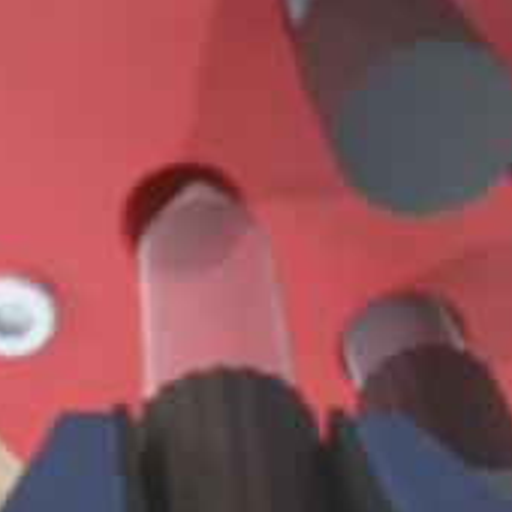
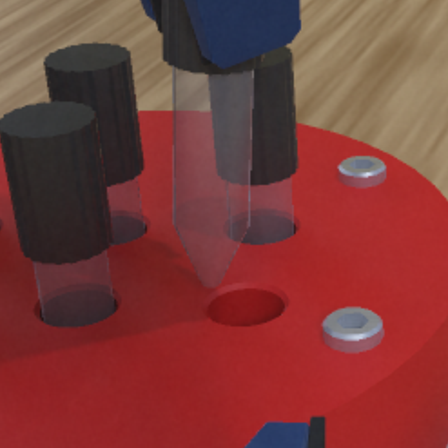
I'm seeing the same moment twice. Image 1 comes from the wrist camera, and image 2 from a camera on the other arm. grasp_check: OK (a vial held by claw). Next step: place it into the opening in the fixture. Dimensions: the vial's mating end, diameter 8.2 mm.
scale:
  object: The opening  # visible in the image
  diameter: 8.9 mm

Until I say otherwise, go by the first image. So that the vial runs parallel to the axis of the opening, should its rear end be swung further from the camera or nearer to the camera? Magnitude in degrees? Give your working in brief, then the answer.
If it were straight, the vial would be seen about 25° from end-on
It's seen about 31° from end-on
Its rear end leans 31 - 25 = 6° further from the camera, so its tip points nearer to the camera
Answer: Nearer, 6°
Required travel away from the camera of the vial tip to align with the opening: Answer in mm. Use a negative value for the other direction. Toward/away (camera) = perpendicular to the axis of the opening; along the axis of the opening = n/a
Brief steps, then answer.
The first image: tip at [198, 196], opening at [187, 223]
The second image: tip at [210, 283], opening at [245, 303]
Let g be the gap along the axis, d the offset away from the first image's camera, and s the offset to the right in the first image
s ≈ 1.1 mm
In the first image it looks -1.7 mm out along the axis: 0.44 g + 0.9 d - 0.01 s = -1.7
In the second image it looks 2.6 mm out along the axis: 0.86 g + 0.29 d + 0.41 s = 2.6
Solving: g = 3.7 mm, d = -3.7 mm
Answer: 3.7
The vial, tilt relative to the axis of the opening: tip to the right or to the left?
Right
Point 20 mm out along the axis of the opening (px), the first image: [213, 369]
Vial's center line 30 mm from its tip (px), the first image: [229, 490]
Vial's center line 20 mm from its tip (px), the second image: [212, 113]
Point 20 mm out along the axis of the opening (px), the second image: [231, 142]
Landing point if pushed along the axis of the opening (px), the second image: [213, 312]
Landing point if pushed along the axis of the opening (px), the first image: [193, 173]
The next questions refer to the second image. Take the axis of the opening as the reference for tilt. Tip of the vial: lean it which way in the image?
Right
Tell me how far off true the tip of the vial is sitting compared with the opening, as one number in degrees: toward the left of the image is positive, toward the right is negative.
6°
